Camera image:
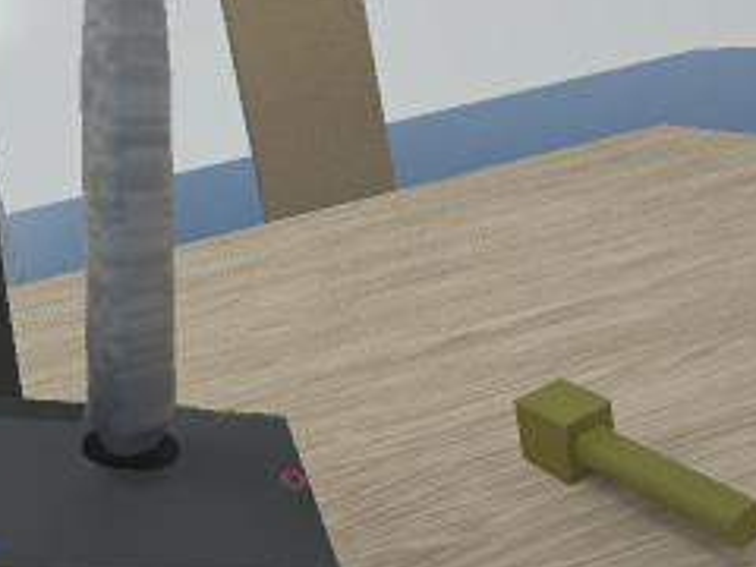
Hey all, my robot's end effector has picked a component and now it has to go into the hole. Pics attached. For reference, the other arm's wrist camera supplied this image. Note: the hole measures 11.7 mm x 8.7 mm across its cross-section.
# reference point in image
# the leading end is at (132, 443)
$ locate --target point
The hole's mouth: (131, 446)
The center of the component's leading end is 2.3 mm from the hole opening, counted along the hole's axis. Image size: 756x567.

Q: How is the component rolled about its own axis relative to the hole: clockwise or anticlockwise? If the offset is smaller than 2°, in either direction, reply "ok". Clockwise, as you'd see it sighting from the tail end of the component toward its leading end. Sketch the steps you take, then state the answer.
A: Across its leading end, its midline runs from (108, 451) to (156, 436)
Matched to the hole, that would run from (105, 444) to (160, 442)
So it's rolled about 30° anticlockwise
Final answer: Anticlockwise
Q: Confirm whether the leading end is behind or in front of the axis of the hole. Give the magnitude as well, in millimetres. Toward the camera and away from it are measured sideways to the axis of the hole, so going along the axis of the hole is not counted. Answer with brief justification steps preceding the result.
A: Leading end at (132, 443), hole at (131, 446)
Gap along the axis ≈ 2.3 mm
Pushed straight in, it lands at (131, 462)
Its miss has a component of 16.1 px toward the viewer
Scale that way ≈ 5.31 px/mm
Offset = 16.1 / 5.31 = 3.0 mm
Final answer: 3.0 mm in front
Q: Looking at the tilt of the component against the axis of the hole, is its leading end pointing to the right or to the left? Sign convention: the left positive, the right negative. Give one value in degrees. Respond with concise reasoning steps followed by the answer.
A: Leading end at (132, 443)
30 mm back along its center line: (128, 178)
If it were straight, that would be at (156, 184)
The difference has a component of 29.8 px to the left
At about 9.23 px/mm, that's 29.8 / 9.23 = 3.2 mm
Its tail end leans asin(3.2 / 30) = 6° that way, so its leading end points to the right
Final answer: -6
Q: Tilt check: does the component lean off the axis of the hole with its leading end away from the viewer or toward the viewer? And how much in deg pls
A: 7° toward
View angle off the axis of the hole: 57°
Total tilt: 9°
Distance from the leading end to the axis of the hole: 3.0 mm
